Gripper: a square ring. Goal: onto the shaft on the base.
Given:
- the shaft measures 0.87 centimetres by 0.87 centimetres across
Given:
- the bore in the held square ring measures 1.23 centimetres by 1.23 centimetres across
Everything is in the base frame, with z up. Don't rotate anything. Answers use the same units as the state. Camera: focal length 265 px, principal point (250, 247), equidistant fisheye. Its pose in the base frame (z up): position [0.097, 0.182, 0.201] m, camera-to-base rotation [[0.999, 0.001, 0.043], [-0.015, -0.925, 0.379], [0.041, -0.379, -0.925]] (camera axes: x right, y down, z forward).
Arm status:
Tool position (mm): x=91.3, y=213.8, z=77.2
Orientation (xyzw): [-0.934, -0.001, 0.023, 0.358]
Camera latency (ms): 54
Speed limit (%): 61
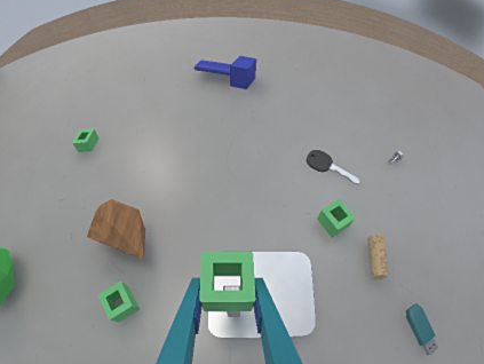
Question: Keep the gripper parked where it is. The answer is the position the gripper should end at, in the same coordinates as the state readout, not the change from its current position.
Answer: x=91.3, y=213.8, z=77.2

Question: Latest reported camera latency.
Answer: 54 ms
